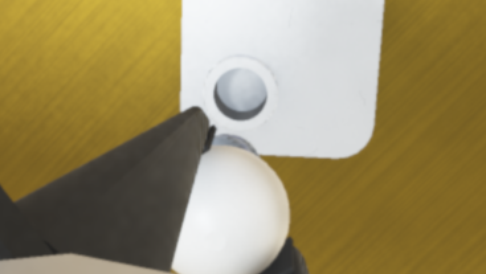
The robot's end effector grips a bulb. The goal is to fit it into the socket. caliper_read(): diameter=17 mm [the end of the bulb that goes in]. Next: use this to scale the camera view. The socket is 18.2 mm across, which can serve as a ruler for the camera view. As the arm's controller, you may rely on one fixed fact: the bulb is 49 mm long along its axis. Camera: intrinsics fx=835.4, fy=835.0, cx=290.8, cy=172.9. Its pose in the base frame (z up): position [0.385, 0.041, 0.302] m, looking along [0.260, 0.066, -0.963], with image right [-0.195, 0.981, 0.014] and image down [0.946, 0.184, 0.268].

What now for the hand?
Shift the bulb 0.5 mm left and 2.9 mm up in the image. Then guide it straight in.
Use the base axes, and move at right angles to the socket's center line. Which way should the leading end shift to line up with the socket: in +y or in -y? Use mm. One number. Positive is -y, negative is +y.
1.1
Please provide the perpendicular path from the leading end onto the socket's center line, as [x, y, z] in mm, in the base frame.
[-2.8, -1.1, 0.0]
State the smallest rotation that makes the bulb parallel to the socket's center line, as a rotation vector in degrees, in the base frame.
[1, -1, 0]
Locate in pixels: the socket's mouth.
(240, 94)
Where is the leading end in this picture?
(227, 166)
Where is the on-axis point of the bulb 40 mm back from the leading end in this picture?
(218, 223)
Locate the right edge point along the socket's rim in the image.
(267, 94)
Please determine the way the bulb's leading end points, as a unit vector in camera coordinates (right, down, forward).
[-0.03, -0.29, 0.96]
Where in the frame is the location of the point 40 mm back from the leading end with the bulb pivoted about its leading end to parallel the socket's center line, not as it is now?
(215, 219)
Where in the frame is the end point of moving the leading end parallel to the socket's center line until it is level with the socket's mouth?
(242, 103)
